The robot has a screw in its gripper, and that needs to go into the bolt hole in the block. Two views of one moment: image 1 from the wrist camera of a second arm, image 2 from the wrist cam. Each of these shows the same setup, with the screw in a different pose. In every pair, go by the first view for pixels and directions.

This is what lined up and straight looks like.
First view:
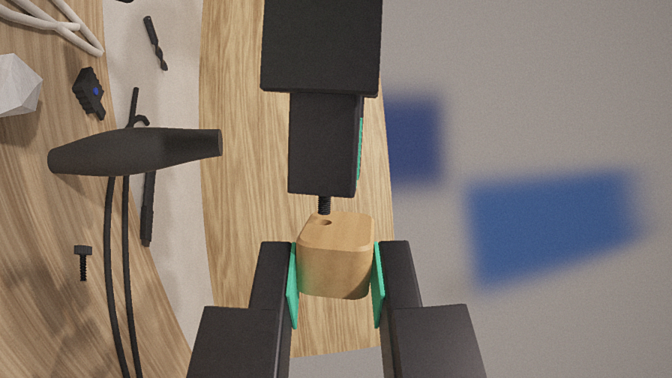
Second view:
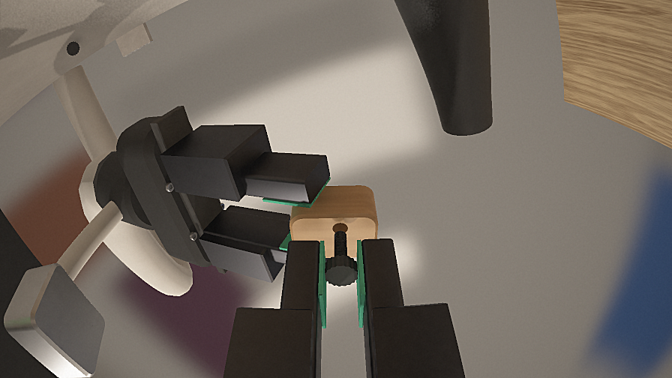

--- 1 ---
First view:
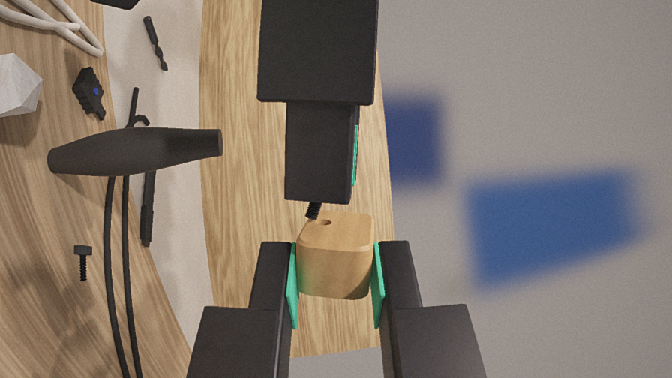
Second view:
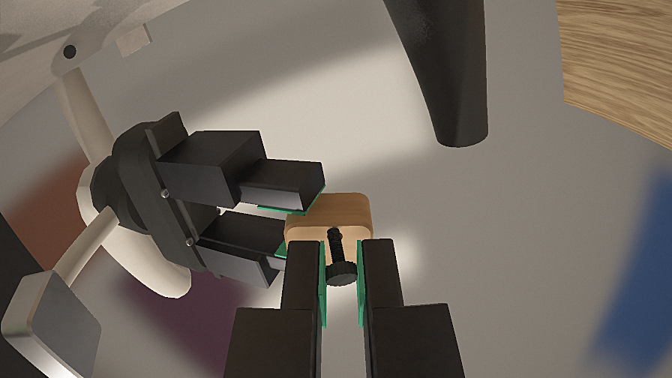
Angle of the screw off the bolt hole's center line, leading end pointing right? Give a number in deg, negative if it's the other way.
-17

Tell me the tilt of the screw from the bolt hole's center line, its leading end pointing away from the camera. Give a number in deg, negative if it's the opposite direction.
-7

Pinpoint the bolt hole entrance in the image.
(323, 222)

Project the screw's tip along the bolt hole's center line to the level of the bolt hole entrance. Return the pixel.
(310, 221)

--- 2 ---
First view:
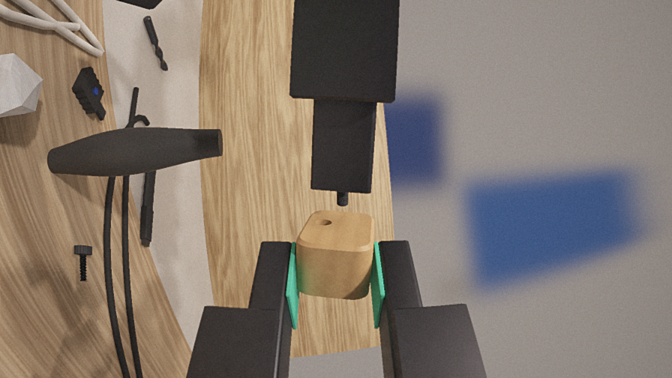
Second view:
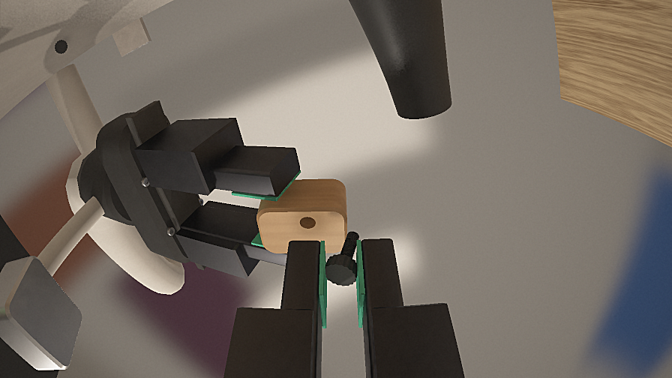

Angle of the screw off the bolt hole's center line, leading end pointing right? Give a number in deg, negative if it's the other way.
2

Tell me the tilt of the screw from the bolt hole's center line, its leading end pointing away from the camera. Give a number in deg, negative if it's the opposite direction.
16

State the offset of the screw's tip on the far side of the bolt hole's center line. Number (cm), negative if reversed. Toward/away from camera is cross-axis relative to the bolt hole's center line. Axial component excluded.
1.71

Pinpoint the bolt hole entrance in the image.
(323, 222)

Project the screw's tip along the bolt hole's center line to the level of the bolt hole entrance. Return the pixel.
(342, 208)

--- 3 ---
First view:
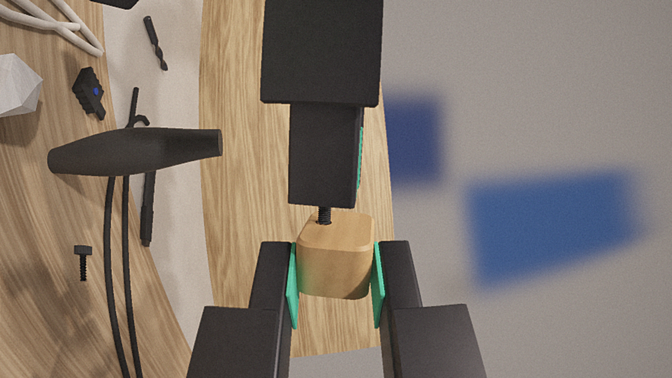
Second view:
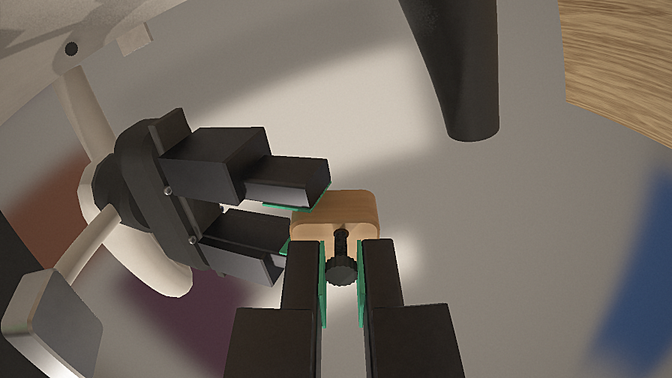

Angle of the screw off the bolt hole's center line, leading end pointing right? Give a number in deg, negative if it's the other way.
0

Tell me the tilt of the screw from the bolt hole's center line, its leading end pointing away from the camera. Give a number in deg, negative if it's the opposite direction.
0

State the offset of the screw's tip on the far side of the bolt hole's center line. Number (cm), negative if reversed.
-0.03

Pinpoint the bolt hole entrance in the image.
(323, 222)

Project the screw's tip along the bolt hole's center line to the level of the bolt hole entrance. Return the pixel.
(324, 222)
